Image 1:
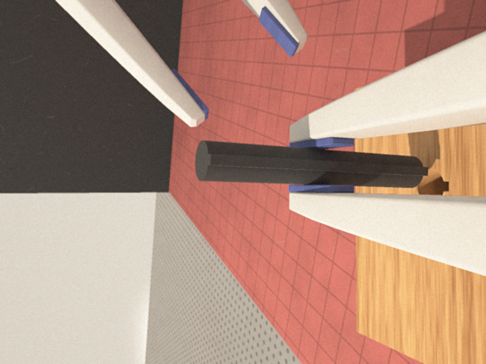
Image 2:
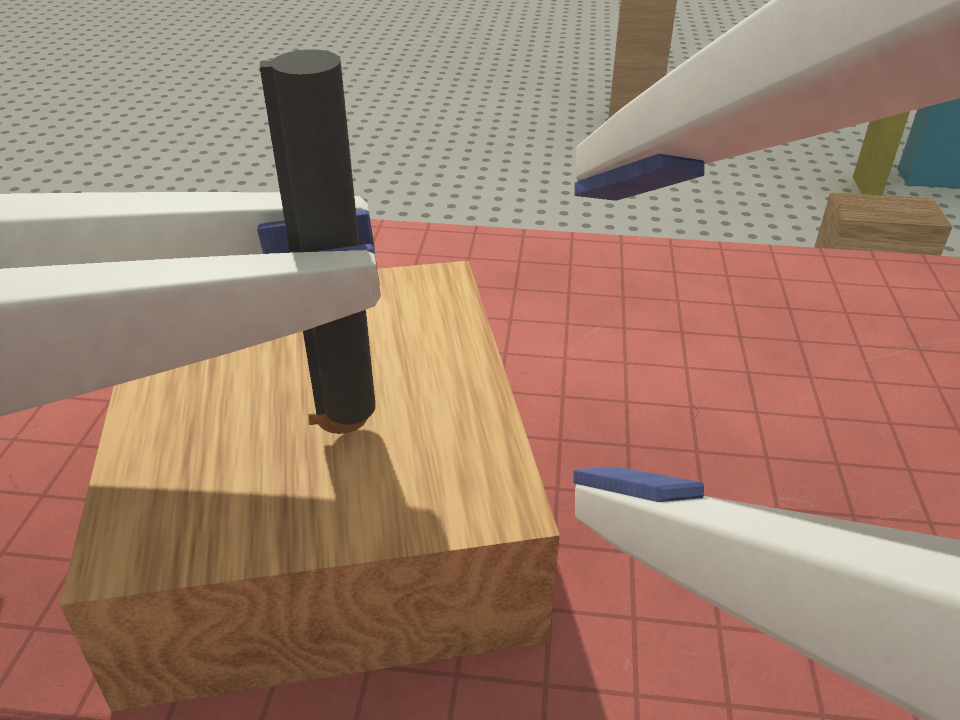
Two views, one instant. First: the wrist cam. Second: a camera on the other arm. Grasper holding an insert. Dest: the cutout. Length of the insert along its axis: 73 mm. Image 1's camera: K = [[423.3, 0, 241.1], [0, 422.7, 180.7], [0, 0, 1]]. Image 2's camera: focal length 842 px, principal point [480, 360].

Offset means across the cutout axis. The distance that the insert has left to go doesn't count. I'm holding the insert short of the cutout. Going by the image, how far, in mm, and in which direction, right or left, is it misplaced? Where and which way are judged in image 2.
2 mm, right

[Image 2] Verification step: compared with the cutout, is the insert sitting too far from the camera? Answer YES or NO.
NO

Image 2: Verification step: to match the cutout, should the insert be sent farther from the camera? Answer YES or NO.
YES

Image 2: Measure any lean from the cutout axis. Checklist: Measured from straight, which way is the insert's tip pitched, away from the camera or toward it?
The tip is pitched 2° away from the camera.

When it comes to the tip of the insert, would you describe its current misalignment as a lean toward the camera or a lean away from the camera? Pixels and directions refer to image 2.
Away
